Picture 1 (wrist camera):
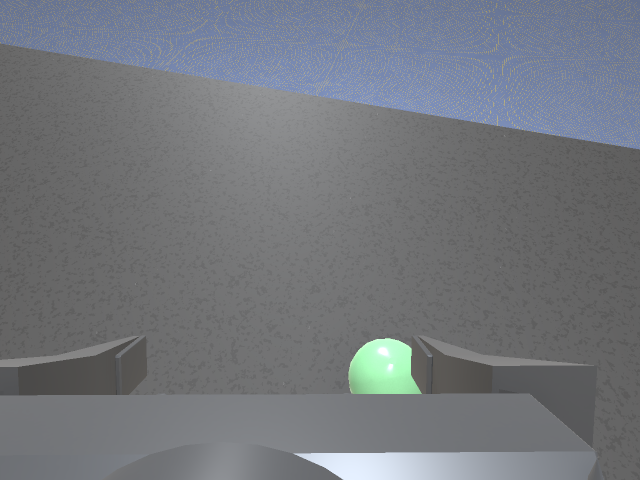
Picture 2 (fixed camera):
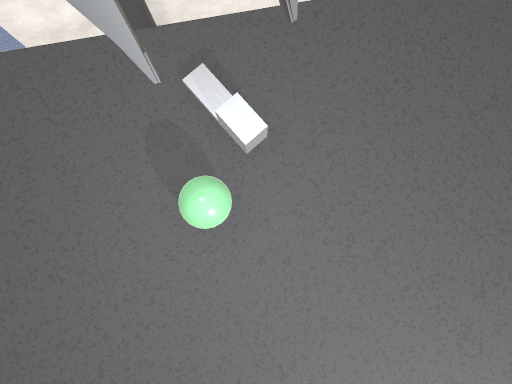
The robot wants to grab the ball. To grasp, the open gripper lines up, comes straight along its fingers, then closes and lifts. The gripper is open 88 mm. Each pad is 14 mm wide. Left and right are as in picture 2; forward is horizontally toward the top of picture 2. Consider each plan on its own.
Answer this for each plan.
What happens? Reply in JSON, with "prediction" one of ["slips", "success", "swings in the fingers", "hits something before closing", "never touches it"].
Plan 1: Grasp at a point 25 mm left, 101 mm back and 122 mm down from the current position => {"prediction": "never touches it"}
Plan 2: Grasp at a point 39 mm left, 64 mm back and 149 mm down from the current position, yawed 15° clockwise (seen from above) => {"prediction": "slips"}
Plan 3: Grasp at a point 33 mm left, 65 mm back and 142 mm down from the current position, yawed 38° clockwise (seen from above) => {"prediction": "slips"}
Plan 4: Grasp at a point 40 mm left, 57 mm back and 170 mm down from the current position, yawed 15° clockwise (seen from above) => {"prediction": "hits something before closing"}
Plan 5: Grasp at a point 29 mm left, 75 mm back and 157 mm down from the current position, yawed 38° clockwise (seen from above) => {"prediction": "success"}
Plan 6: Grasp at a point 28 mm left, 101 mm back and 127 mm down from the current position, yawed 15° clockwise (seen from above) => {"prediction": "never touches it"}
